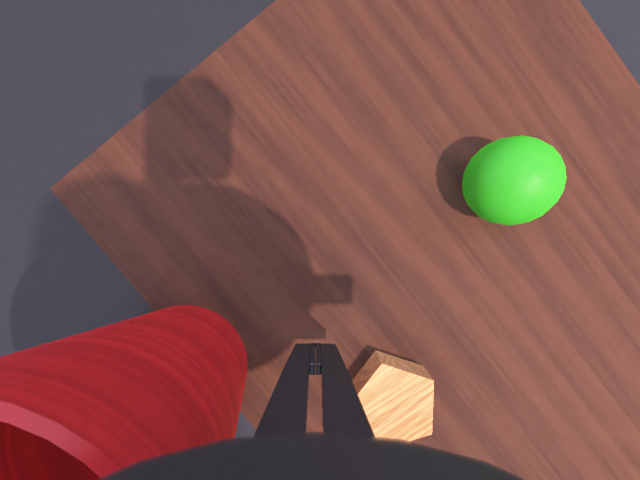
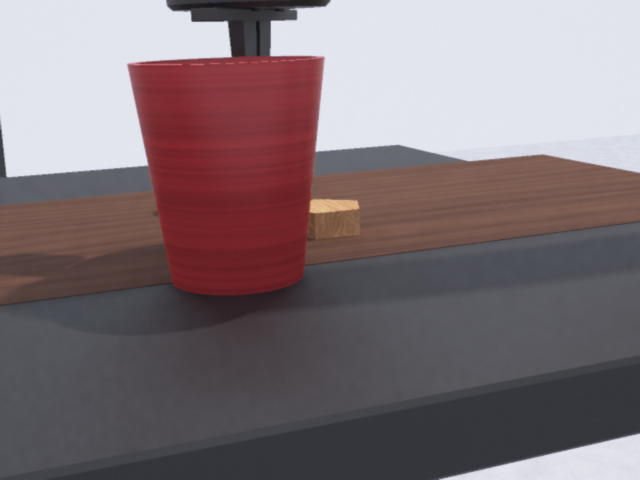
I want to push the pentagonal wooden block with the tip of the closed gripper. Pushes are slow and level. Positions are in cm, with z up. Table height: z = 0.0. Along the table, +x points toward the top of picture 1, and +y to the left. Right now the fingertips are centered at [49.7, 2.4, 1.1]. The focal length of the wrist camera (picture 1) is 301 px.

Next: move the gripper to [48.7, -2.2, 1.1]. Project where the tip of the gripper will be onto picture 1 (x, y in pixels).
[411, 367]

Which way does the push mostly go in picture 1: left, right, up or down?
right

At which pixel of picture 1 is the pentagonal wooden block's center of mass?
[391, 398]

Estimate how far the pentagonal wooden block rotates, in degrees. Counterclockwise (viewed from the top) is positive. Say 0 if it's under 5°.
-39
